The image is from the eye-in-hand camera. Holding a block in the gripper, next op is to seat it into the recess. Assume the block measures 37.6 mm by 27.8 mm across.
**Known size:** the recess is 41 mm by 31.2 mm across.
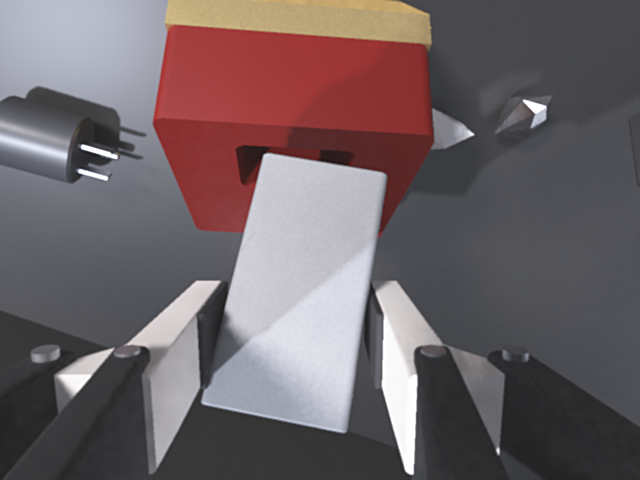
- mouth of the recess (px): (294, 170)
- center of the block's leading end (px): (325, 182)
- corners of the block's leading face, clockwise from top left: (264, 152), (386, 173), (376, 207), (273, 189)
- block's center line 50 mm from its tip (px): (293, 336)
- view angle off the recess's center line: 62°
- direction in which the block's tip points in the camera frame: [0.19, -0.93, 0.31]
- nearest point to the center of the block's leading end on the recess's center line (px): (293, 204)
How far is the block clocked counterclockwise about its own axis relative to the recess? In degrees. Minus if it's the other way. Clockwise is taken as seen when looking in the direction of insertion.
+5
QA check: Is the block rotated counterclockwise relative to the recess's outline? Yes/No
Yes
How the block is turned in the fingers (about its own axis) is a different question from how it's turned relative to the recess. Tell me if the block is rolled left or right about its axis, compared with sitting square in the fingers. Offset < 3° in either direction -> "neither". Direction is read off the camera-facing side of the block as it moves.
neither
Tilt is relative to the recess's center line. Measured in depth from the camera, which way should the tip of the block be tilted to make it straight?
Away from the camera
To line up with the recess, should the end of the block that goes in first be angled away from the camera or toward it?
away
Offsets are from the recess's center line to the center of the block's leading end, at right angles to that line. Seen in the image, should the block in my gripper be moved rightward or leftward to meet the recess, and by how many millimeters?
Leftward, 10.6 mm
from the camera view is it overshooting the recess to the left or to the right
to the right
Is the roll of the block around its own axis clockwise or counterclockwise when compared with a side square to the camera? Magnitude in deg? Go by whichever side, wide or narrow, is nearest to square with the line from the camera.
counterclockwise, 5°
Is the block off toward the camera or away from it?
toward
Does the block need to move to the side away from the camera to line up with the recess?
Yes
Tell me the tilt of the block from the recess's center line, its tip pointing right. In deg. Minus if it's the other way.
+10
